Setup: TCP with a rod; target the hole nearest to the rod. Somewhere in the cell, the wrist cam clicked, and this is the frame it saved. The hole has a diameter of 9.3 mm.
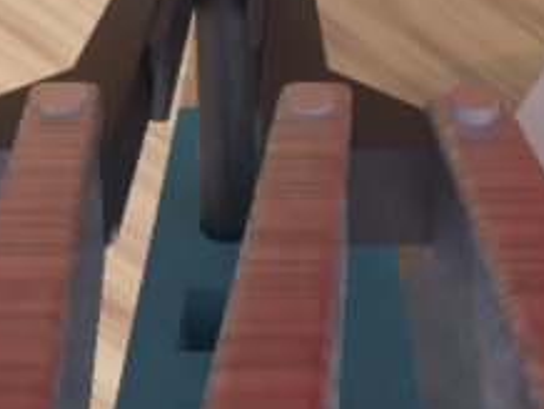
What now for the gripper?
It's lined up and straight, so slide it straight in.

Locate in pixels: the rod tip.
[228, 215]

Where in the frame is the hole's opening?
[228, 221]

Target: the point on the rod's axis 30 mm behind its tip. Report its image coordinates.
[225, 41]

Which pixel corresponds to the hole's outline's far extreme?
[228, 201]

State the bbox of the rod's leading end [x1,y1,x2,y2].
[204, 198, 253, 232]

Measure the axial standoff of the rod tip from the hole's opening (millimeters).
1.0 mm

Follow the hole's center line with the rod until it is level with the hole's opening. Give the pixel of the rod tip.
[228, 220]
